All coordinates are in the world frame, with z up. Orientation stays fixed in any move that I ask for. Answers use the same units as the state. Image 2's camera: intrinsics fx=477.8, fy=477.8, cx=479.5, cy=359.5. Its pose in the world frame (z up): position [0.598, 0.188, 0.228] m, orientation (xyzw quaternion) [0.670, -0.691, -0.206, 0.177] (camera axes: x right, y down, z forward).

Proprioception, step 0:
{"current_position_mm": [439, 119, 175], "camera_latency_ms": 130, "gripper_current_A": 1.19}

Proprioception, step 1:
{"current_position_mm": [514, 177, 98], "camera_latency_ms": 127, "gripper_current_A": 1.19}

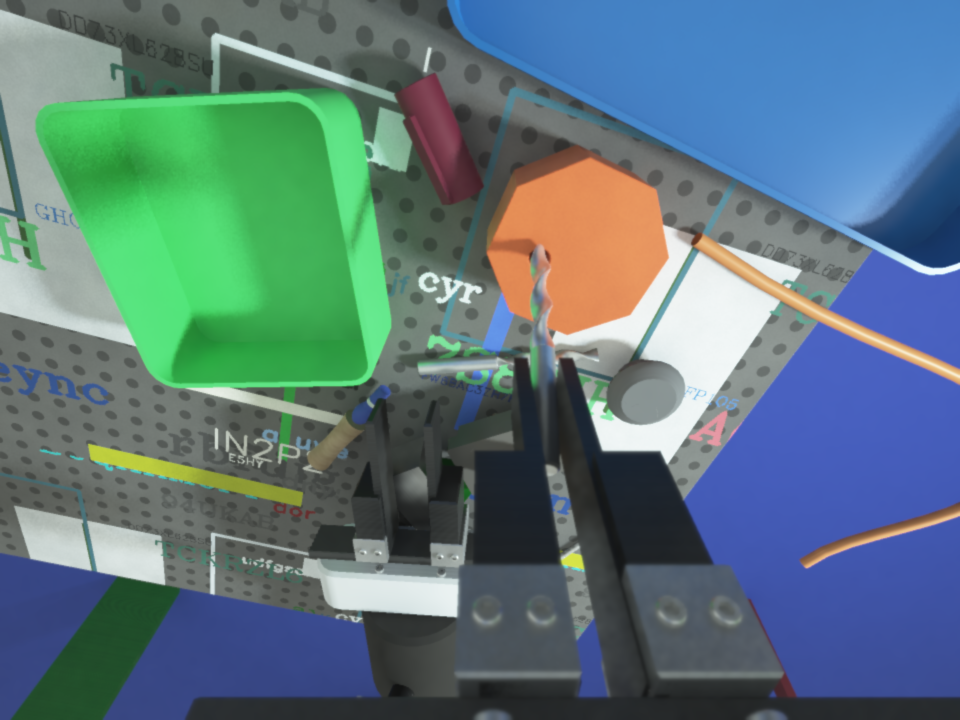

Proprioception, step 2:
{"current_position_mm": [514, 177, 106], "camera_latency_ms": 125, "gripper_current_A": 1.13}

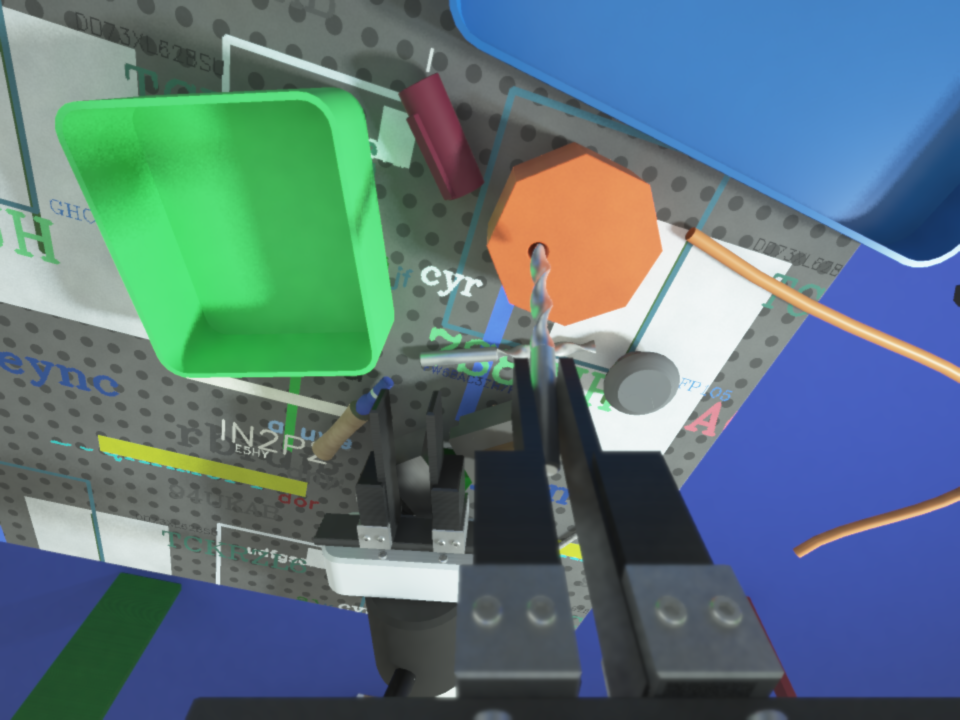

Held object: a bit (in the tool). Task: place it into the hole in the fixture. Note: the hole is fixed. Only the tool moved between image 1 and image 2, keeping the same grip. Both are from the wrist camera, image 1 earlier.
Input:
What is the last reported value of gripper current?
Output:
1.13 A
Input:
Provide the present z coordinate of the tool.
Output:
106
